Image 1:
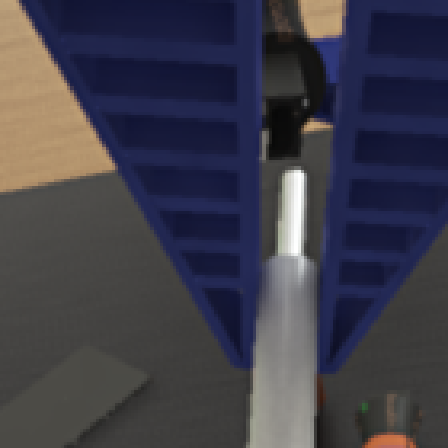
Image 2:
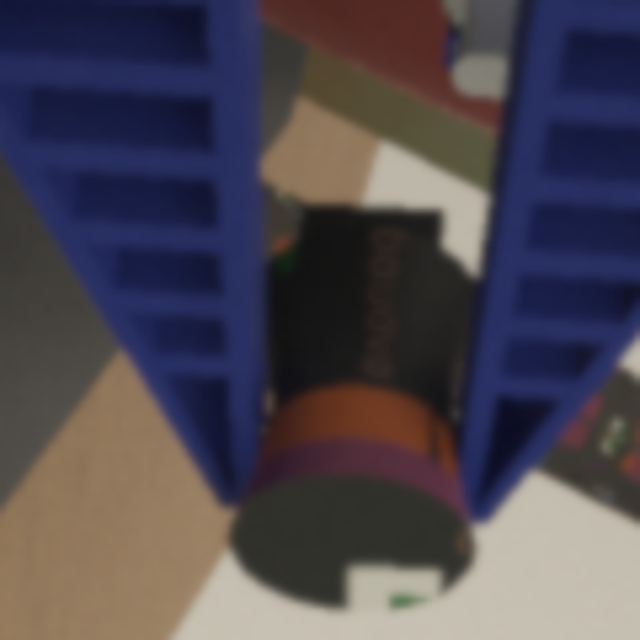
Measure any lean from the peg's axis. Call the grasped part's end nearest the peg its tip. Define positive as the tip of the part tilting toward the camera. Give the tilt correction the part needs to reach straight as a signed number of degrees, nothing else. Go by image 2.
-12
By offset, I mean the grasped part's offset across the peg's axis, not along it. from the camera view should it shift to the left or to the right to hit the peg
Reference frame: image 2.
to the right
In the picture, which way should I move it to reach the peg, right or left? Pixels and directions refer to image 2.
right
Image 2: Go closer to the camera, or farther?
Closer.
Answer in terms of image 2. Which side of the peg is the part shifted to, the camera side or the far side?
The far side, 3.1 mm.
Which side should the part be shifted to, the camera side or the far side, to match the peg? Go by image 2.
The camera side, 3.1 mm.
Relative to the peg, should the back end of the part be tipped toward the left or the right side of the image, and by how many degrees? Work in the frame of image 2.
Toward the left side, 3 degrees
